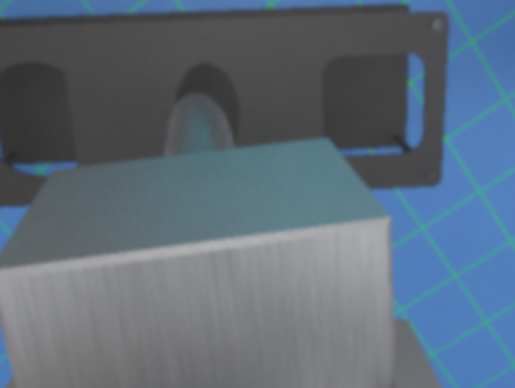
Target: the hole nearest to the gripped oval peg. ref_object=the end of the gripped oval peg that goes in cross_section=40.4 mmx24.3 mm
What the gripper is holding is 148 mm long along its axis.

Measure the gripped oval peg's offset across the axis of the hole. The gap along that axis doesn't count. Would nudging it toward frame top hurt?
No

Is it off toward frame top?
No

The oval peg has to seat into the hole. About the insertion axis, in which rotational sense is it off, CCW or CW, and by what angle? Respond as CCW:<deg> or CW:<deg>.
CCW:3

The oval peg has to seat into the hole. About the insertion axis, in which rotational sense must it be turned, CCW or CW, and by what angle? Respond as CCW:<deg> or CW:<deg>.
CW:3

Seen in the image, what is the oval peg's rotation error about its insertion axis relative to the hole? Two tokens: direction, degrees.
anticlockwise 3

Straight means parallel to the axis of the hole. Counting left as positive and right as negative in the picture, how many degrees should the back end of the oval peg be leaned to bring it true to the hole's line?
5°

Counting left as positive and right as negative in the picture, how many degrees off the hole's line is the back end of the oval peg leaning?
-5°
